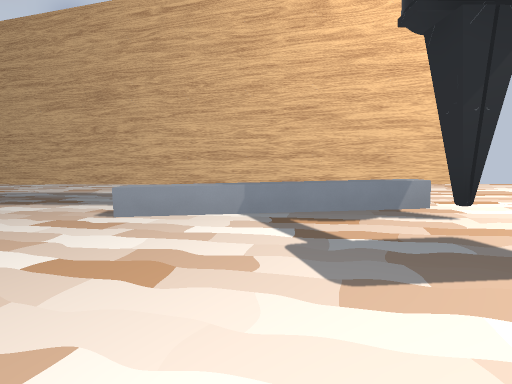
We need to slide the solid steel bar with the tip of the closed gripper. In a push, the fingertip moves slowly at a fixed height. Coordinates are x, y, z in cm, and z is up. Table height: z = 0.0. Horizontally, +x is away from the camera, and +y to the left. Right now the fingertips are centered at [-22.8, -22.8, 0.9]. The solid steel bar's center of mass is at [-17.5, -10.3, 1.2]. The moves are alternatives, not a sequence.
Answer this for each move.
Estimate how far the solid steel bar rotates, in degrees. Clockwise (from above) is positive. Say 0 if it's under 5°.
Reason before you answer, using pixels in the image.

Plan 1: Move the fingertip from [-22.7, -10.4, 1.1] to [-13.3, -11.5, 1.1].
Center of mass: [274, 196]
Path: [280, 207] to [283, 192]
Looking along the push, its line passes 0.7 cm right of the center of mass.
Pushing on the right turns it counterclockwise.
Answer: -13

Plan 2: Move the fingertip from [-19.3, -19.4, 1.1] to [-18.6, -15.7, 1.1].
Center of mass: [274, 196]
Path: [389, 197] to [341, 197]
The line of the push goes through the center of mass.
That leaves almost no lever to turn it.
Answer: 0

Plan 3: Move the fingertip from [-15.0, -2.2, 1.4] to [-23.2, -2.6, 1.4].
Center of mass: [274, 196]
Path: [186, 193] to [163, 205]
Looking along the push, its line passes 8.0 cm right of the center of mass.
Pushing on the right turns it counterclockwise.
Answer: -26

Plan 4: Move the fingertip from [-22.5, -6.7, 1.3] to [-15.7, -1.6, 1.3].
Center of mass: [274, 196]
Path: [225, 203] to [178, 194]
Looking along the push, its line passes 5.9 cm left of the center of mass.
Pushing on the left turns it clockwise.
Answer: 15

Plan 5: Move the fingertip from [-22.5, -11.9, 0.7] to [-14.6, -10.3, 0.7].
Center of mass: [274, 196]
Path: [301, 211] to [272, 198]
Looking along the push, its line passes 0.6 cm right of the center of mass.
Pushing on the right turns it counterclockwise.
Answer: -13
